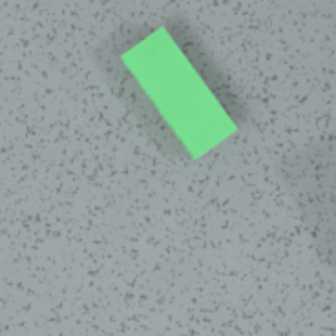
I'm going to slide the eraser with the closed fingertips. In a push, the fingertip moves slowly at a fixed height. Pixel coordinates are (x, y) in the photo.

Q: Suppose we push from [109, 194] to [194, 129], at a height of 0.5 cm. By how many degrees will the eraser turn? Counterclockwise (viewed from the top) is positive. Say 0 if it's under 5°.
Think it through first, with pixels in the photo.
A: In the photo, it goes mostly right.
The center of mass is at [178, 93].
The push's line passes below the center of mass.
Pushing right, below the center of mass, turns it counterclockwise.
Answer: 30
